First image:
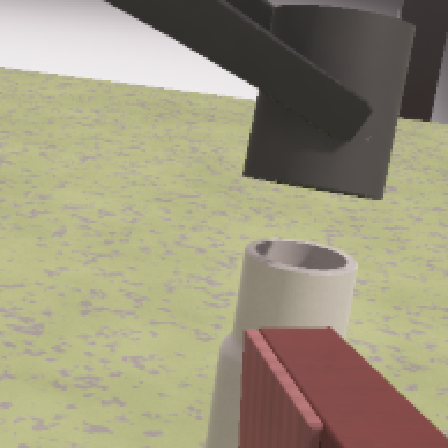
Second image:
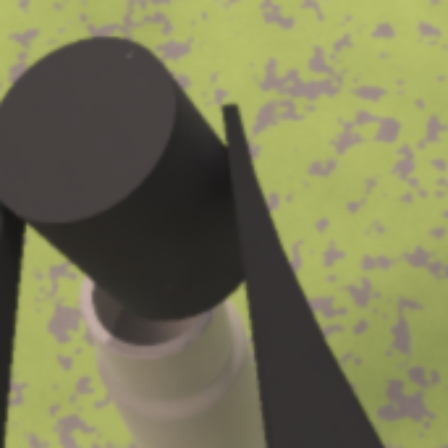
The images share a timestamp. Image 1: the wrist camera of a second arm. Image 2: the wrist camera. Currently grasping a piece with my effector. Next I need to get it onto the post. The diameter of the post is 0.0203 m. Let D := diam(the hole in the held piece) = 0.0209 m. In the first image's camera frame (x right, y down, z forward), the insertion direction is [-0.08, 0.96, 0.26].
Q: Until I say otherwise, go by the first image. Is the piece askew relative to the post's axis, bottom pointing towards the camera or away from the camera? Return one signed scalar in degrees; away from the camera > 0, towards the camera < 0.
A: -14
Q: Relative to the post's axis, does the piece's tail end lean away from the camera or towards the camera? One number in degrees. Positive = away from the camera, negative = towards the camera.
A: 14
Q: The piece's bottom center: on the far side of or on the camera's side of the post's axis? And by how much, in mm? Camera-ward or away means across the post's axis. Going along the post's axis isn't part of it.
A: Camera's side, 6.6 mm
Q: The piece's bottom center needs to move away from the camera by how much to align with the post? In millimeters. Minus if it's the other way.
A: 6.6
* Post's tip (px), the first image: (301, 254)
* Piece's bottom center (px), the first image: (311, 188)
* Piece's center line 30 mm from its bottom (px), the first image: (343, 20)
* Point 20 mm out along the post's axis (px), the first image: (318, 149)
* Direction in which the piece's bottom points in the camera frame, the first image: [-0.18, 0.98, 0.03]
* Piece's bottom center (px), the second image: (179, 236)
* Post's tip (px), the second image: (148, 291)
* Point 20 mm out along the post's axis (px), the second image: (123, 226)
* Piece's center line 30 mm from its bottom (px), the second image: (78, 128)
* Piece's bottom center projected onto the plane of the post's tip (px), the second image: (194, 282)
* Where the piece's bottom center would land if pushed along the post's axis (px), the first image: (298, 264)
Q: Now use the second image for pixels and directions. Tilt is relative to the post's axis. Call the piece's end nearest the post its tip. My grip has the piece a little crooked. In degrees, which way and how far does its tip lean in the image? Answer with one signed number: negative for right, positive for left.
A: -14°
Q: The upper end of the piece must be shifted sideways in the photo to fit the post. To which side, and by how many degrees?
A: Right, 14°
